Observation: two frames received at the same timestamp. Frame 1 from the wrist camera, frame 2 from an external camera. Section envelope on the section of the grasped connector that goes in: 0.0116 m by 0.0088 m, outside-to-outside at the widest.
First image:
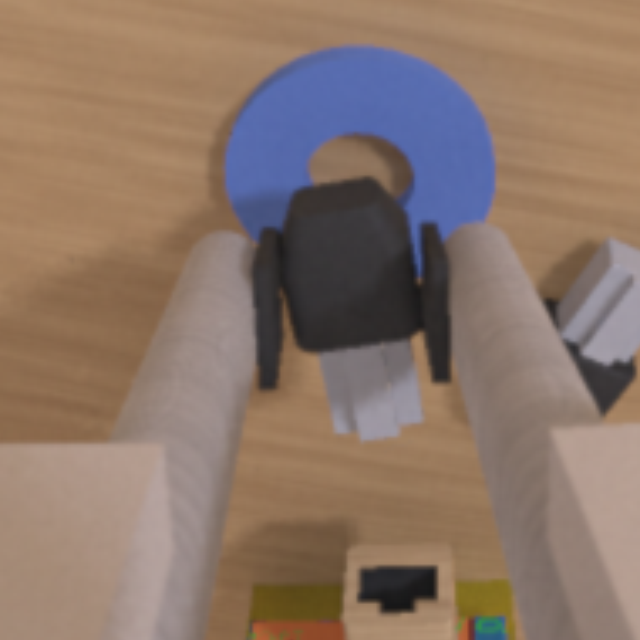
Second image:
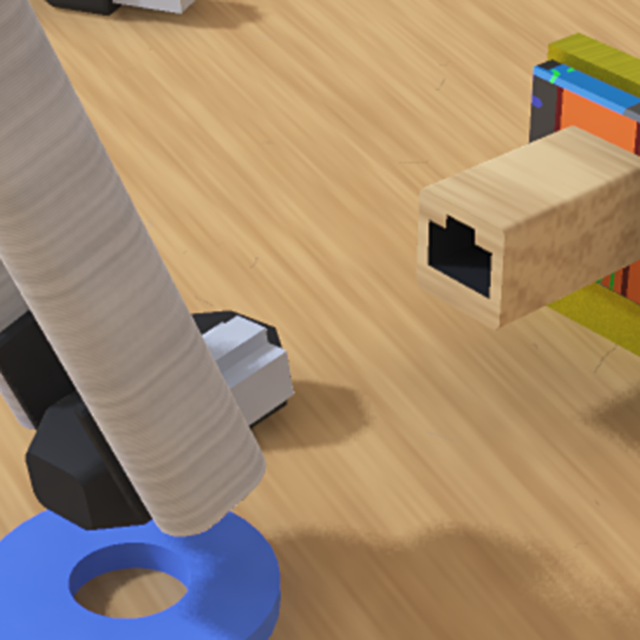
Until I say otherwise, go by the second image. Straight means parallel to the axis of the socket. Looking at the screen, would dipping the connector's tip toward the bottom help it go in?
Yes
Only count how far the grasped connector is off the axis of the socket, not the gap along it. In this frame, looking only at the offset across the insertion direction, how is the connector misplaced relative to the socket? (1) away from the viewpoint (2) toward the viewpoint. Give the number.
1
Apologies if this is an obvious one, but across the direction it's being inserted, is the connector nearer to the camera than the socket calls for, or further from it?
further
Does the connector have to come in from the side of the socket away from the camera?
Yes
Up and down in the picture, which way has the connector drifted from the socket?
Down
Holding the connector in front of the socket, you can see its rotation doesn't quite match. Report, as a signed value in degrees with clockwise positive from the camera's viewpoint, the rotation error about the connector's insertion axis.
-4 degrees
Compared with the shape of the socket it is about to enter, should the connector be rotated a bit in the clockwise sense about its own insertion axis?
Yes
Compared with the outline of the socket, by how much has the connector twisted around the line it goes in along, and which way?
Anticlockwise, 4°.
